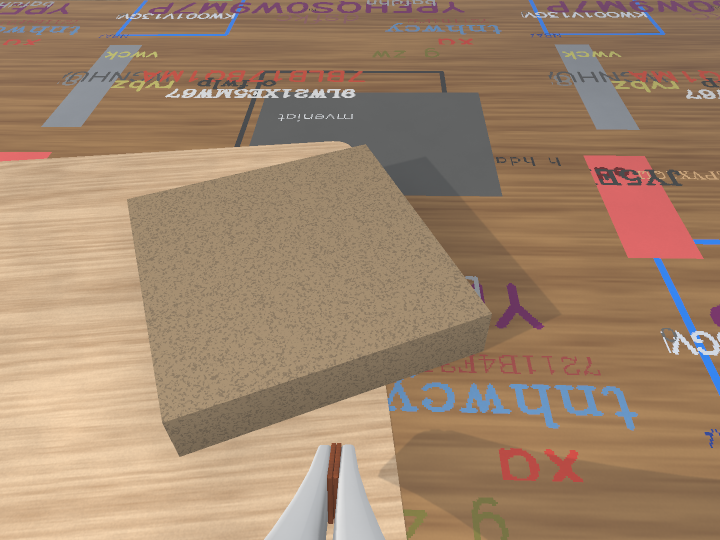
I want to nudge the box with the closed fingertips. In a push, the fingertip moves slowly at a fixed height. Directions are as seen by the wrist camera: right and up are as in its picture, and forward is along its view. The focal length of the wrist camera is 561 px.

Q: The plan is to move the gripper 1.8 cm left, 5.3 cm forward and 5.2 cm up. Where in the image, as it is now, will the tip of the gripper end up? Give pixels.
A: (299, 290)

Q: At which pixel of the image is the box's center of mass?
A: (291, 269)

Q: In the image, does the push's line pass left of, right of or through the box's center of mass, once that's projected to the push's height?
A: Through it

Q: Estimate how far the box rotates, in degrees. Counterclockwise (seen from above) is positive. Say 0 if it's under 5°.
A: 0

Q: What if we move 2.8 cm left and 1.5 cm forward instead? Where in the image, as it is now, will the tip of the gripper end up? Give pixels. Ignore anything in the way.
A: (257, 448)
